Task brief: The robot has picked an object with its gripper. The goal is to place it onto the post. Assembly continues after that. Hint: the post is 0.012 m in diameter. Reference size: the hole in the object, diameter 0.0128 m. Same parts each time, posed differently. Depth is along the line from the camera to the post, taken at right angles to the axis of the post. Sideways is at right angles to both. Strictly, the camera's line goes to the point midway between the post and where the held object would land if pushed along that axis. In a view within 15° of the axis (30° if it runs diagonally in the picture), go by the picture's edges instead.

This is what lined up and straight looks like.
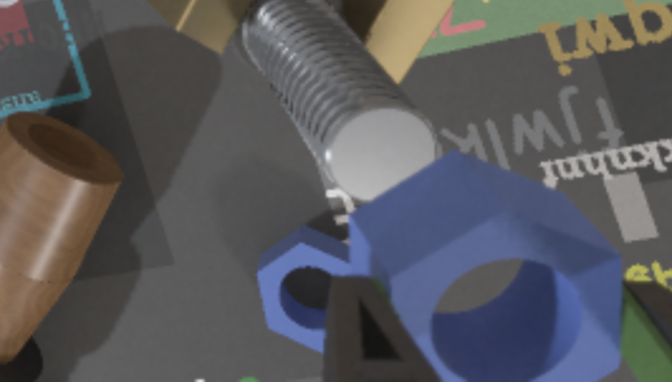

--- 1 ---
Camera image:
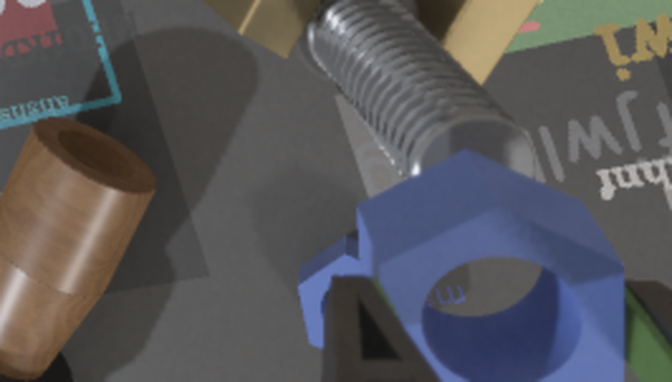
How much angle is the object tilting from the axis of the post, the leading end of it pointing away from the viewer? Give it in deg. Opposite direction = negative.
7
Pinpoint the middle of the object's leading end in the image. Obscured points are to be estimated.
[468, 255]
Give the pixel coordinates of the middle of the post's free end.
[475, 170]
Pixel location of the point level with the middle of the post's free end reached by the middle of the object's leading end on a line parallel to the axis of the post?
[440, 217]
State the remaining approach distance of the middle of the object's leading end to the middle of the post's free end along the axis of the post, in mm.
6.2 mm

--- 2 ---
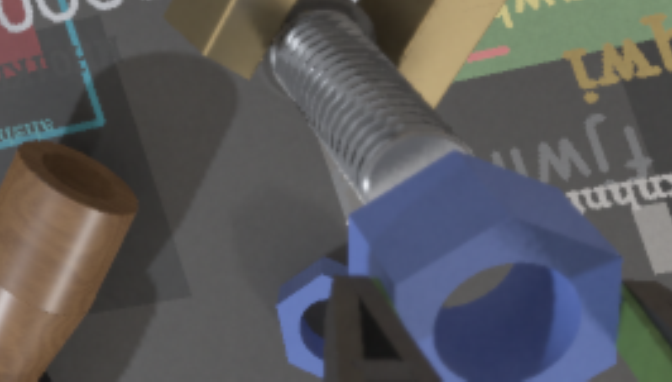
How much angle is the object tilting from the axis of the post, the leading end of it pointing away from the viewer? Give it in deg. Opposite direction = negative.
-5
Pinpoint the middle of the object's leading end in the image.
[450, 250]
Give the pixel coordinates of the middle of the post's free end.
[422, 185]
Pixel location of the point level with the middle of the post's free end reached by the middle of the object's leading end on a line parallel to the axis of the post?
[399, 182]
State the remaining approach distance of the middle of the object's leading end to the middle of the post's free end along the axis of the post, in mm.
12.0 mm

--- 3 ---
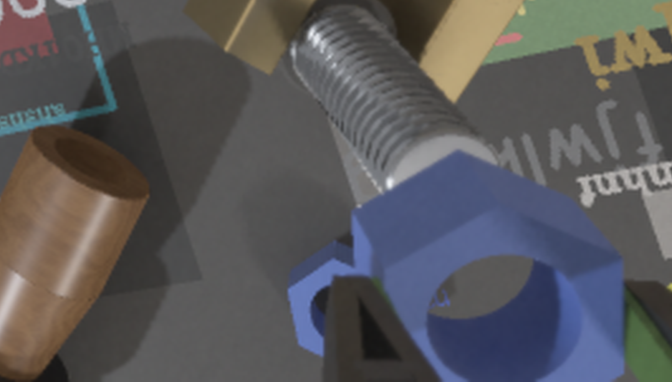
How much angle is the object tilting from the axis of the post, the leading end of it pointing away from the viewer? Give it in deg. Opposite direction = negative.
5
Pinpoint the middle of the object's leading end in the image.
[461, 257]
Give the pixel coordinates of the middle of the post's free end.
[446, 183]
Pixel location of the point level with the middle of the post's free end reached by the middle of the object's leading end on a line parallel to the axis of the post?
[406, 183]
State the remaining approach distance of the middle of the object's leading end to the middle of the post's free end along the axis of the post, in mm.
12.6 mm

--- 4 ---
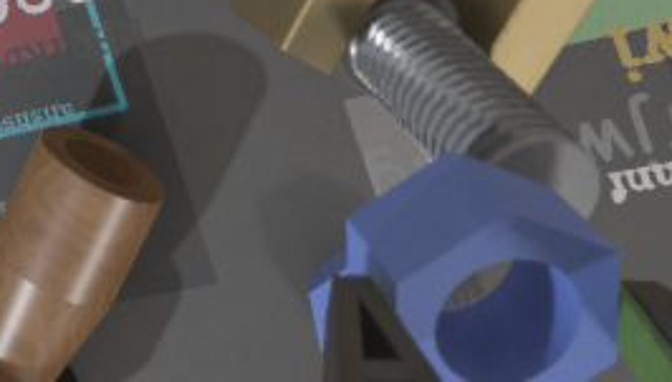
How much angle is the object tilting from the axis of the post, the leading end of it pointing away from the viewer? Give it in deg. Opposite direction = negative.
-2
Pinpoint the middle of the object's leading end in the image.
[448, 252]
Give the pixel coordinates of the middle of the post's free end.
[540, 193]
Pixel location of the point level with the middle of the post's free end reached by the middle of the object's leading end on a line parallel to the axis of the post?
[438, 240]
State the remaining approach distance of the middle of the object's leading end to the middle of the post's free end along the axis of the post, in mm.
2.0 mm

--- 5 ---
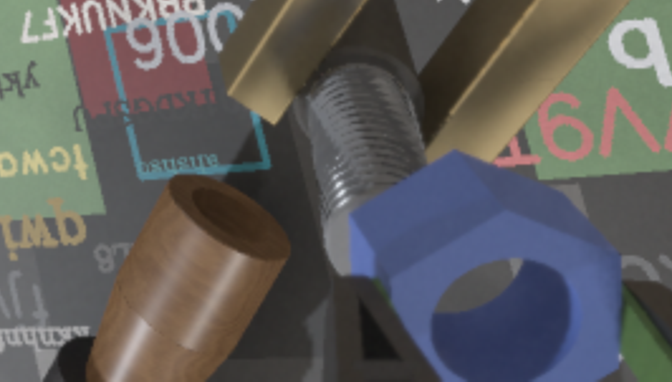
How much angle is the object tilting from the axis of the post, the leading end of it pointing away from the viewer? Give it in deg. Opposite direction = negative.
-6
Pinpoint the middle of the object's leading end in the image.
[454, 253]
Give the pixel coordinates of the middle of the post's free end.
[387, 246]
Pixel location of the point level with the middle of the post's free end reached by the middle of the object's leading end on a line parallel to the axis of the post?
[441, 208]
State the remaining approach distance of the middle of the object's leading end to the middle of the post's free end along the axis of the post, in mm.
8.1 mm

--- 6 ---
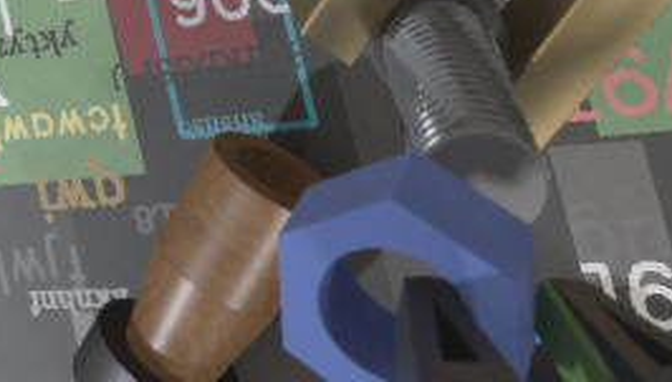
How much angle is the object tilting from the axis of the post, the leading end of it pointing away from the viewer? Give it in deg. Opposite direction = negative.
6
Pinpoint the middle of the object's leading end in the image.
[418, 260]
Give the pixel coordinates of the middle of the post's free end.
[482, 186]
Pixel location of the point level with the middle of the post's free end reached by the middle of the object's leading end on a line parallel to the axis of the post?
[409, 220]
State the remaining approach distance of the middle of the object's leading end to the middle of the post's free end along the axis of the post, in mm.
6.8 mm

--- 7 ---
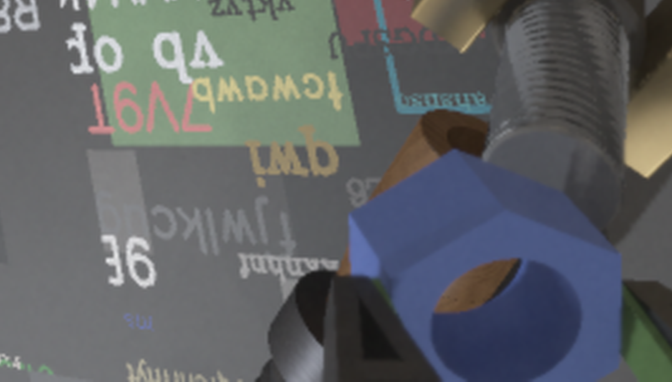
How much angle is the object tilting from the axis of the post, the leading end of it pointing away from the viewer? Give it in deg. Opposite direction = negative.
3
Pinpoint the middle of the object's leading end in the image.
[454, 253]
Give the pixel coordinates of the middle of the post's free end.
[550, 185]
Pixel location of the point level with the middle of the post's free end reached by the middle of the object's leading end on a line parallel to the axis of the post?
[459, 226]
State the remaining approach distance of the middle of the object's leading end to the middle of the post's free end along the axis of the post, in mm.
4.7 mm
